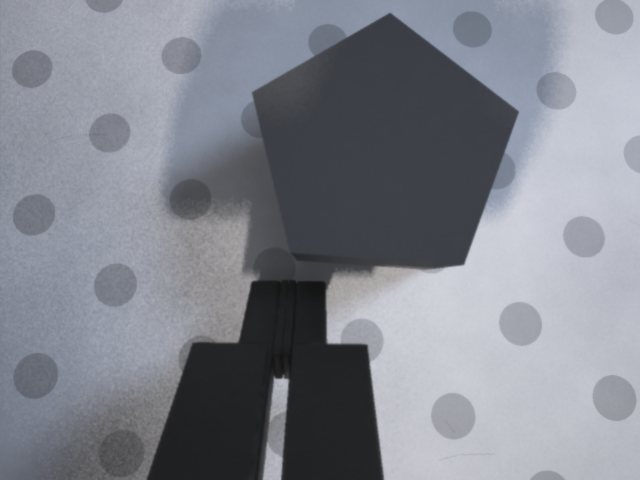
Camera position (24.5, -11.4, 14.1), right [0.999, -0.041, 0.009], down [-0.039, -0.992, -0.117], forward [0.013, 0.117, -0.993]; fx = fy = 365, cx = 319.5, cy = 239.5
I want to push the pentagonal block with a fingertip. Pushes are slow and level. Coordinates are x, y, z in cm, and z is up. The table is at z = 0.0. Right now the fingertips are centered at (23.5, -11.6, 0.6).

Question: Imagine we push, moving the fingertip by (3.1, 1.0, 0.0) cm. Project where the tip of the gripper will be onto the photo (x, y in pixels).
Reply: (372, 260)

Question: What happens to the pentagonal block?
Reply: It slides, and turns counterclockwise by about 5° (seen from above).
